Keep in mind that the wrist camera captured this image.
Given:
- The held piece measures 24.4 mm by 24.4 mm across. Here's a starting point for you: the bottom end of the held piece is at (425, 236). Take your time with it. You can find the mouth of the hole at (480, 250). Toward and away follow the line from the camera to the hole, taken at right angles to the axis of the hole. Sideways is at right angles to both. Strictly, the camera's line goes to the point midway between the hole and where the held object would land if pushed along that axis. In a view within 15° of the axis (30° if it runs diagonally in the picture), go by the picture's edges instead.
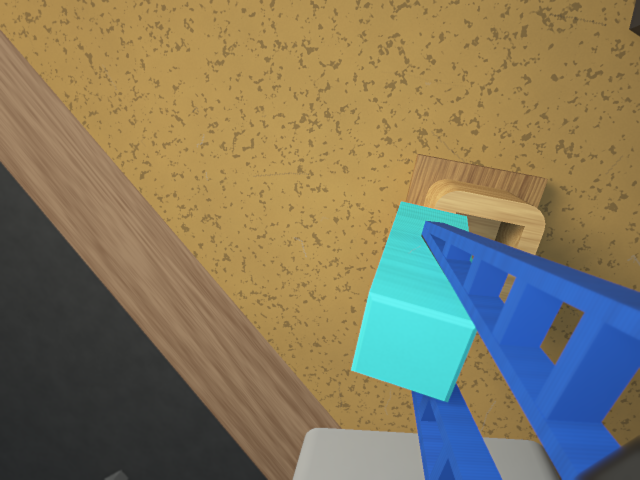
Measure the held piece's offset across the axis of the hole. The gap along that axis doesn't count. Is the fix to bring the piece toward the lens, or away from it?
Away from the lens, 17.8 mm.
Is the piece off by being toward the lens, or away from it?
Toward the lens, 17.8 mm.
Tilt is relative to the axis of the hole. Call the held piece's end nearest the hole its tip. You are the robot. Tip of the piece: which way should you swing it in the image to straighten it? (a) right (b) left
b
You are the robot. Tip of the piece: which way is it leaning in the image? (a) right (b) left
a
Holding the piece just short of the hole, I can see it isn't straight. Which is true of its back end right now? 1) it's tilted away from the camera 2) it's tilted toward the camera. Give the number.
1
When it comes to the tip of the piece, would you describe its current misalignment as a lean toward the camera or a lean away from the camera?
Toward
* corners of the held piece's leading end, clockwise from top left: (403, 203), (462, 217), (445, 267), (391, 253)
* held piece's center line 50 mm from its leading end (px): (415, 306)
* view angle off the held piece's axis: 23.0°
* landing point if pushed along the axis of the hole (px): (423, 230)
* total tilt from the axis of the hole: 10.0°
